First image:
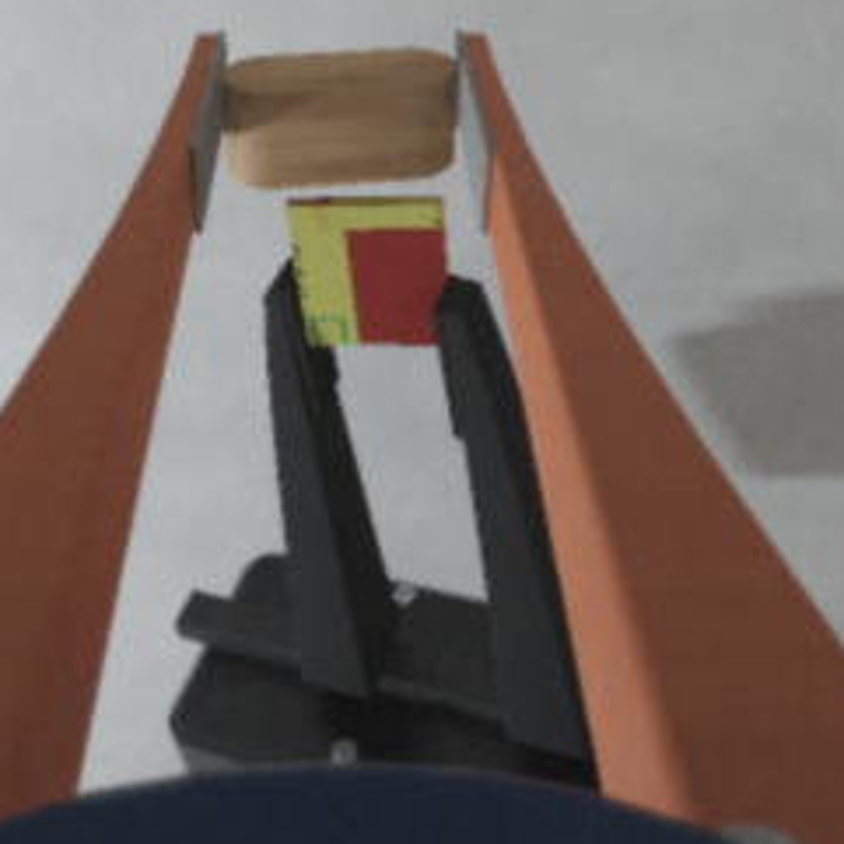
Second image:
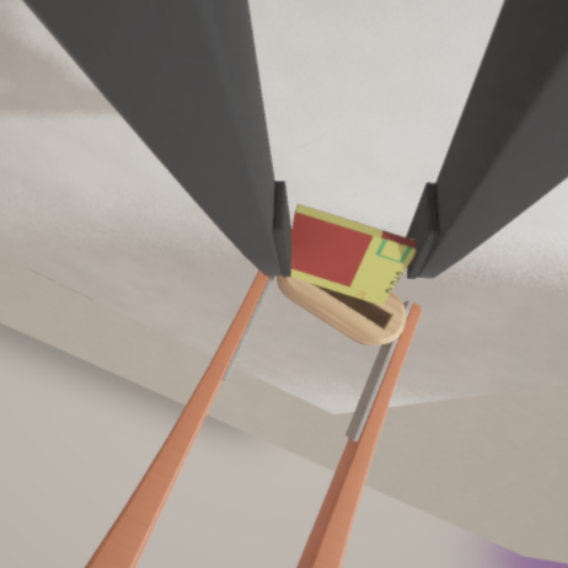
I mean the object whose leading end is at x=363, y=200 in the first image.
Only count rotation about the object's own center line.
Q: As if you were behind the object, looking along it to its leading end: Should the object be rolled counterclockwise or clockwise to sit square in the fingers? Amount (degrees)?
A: 15° counterclockwise

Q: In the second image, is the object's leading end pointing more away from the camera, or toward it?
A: Away
